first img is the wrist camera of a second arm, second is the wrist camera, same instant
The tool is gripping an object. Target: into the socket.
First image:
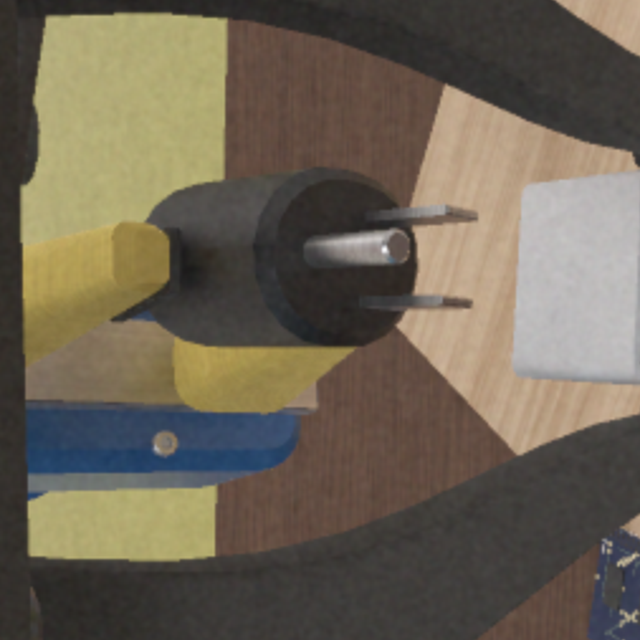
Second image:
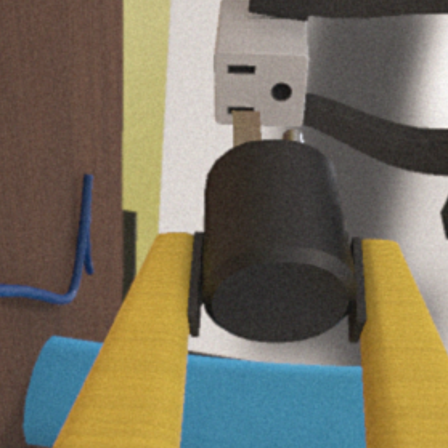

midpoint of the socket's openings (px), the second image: (259, 91)
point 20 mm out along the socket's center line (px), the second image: (258, 134)
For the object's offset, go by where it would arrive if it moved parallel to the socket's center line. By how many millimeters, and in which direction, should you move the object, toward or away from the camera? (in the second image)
6.0 mm away from the camera
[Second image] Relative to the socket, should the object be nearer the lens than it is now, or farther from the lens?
Farther
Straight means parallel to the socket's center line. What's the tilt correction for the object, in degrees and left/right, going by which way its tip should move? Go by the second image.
3° right
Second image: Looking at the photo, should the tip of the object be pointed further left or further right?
It should be pointed further right.
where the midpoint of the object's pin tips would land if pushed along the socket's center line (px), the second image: (267, 71)
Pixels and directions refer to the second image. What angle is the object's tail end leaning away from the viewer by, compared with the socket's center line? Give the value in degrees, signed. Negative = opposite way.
0
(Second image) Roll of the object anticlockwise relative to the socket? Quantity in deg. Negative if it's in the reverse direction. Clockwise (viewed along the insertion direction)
0
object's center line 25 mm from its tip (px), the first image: (320, 259)
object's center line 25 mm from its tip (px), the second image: (272, 204)
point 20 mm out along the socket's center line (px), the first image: (485, 295)
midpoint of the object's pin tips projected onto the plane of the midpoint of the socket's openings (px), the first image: (583, 239)
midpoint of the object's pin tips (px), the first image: (432, 252)
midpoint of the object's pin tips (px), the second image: (267, 136)
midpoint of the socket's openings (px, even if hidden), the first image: (591, 290)
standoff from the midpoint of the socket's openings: 29.4 mm
